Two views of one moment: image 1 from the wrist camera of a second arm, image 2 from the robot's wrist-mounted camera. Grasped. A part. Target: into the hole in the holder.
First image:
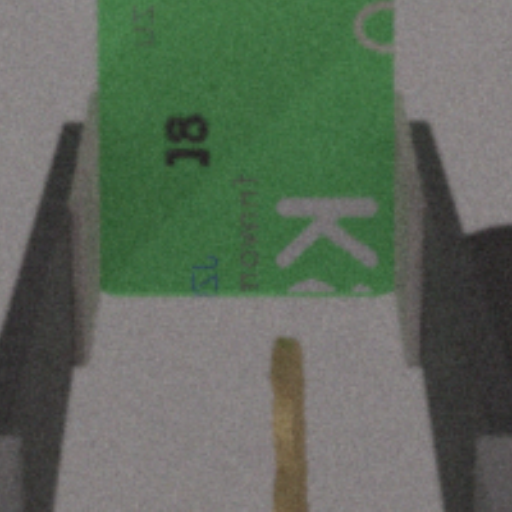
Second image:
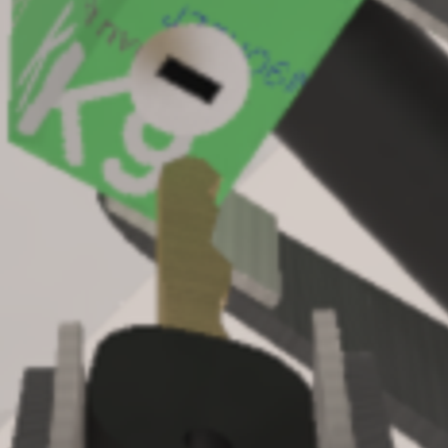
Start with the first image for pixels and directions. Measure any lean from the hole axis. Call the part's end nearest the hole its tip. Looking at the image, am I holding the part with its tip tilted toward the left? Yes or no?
Yes
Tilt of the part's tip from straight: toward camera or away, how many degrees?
Toward, 3°
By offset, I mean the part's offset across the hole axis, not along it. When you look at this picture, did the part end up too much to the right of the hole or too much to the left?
right
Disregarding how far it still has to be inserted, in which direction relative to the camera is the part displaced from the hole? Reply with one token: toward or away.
toward
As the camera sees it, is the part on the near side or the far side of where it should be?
the near side
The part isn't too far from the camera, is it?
No, it isn't.
